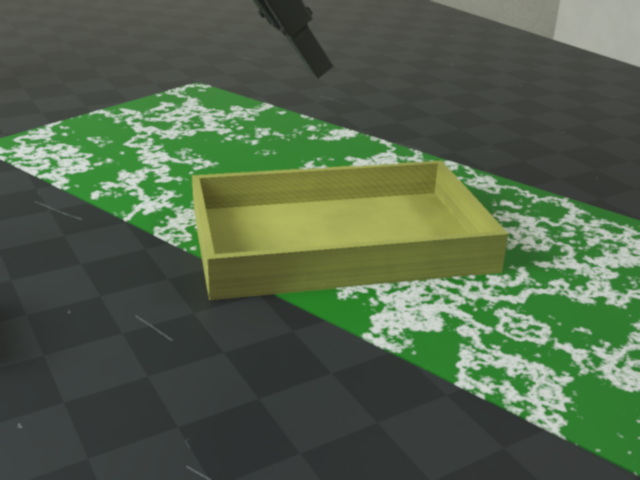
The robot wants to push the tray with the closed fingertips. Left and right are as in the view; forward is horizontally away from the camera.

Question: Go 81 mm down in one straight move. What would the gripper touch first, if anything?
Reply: Nothing
